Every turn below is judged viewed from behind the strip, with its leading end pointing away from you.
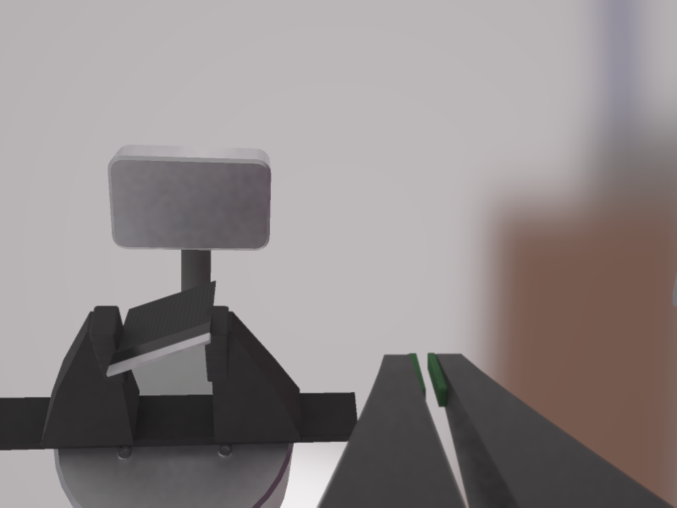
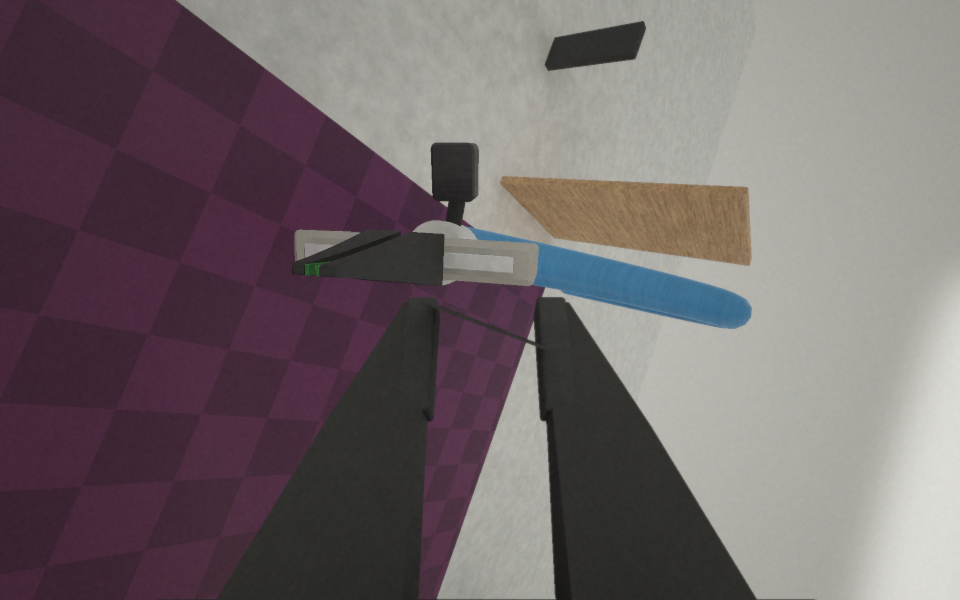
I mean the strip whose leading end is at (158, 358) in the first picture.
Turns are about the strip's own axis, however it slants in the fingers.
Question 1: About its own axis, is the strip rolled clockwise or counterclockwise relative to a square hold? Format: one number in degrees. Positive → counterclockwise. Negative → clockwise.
-21
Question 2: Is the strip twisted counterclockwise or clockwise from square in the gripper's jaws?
clockwise
